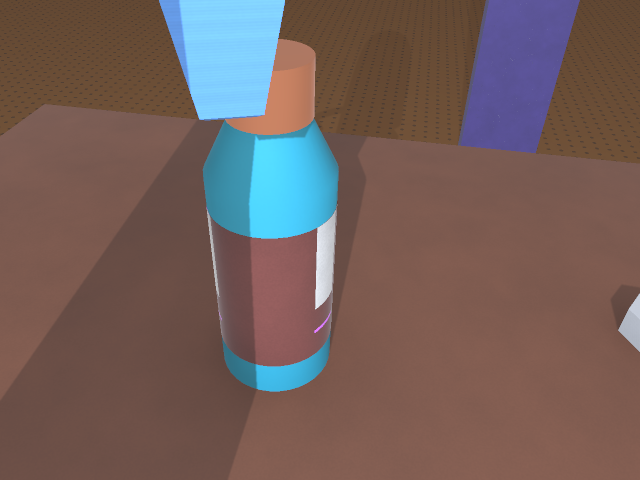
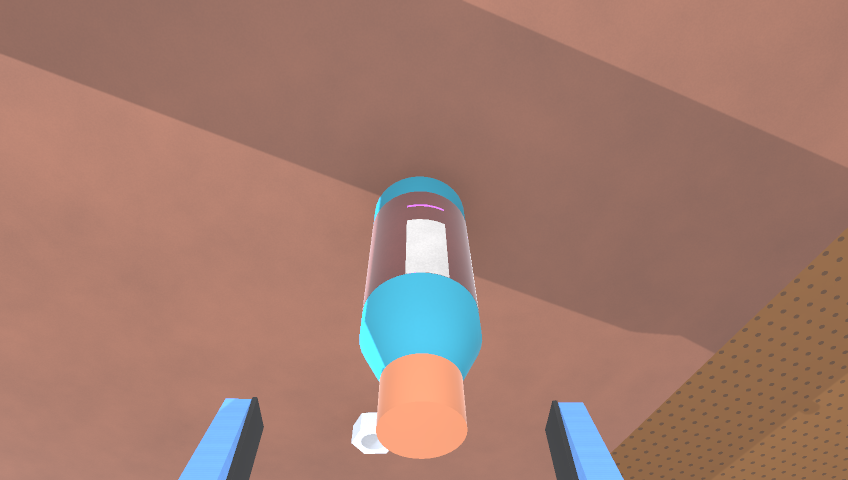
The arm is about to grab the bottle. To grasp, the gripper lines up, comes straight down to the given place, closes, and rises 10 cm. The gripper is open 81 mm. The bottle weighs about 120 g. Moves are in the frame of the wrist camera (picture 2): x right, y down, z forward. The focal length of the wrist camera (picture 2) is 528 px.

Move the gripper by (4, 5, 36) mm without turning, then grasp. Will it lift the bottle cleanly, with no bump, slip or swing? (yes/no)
yes

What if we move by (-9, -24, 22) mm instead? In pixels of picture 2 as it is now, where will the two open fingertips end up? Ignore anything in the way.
(254, 314) and (505, 318)

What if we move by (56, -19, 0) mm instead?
(461, 343) and (745, 347)

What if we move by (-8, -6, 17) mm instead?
(254, 374) and (511, 377)
